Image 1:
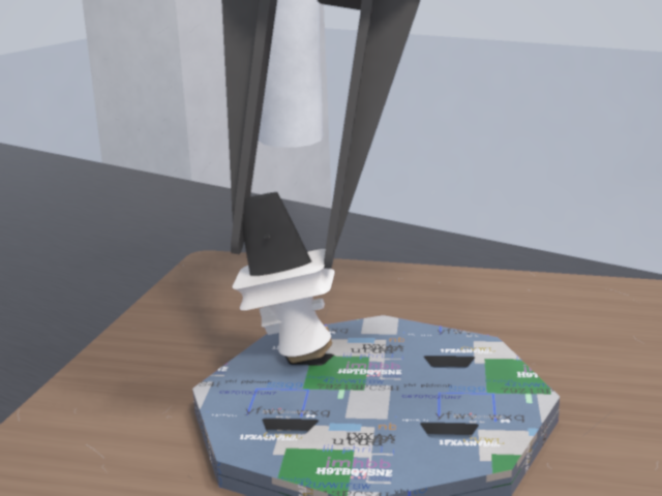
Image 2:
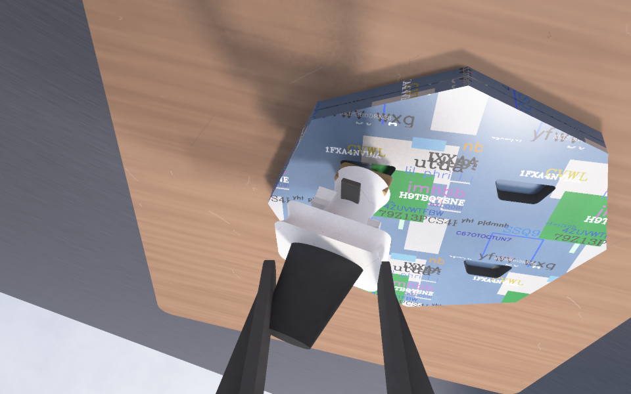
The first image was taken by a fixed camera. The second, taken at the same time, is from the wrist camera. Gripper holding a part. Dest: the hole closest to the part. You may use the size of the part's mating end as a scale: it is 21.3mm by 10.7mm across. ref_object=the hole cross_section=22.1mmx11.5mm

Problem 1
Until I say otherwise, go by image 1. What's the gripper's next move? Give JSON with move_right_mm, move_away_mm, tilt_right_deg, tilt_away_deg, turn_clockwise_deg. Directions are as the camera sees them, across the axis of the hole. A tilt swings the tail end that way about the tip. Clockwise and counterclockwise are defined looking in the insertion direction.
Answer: {"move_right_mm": -0.2, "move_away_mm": 0.1, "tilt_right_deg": 13, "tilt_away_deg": -1, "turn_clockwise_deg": 0}

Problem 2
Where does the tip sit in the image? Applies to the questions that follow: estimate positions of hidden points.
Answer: [308, 354]

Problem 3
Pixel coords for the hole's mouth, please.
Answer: [307, 359]

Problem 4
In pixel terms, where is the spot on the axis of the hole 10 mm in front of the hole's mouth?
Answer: [306, 338]

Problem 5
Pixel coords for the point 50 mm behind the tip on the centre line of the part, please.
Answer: [274, 249]

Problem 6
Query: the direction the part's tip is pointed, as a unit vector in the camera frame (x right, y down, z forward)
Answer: [0.27, 0.90, 0.33]

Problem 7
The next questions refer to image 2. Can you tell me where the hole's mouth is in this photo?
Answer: [367, 173]

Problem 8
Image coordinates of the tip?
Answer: [367, 177]

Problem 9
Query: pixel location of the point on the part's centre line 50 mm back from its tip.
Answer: [316, 277]

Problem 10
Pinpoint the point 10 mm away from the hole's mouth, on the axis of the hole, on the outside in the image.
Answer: [364, 191]

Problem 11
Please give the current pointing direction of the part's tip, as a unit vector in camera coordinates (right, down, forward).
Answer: [0.40, -0.71, 0.58]

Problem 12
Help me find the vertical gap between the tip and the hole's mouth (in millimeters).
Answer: 2 mm

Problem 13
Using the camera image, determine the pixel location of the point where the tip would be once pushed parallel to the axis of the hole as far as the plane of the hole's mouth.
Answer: [367, 173]

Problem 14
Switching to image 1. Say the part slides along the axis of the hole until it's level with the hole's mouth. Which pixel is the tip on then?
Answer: [308, 359]

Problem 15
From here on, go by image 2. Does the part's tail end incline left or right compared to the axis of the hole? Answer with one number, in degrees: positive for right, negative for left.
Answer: -13
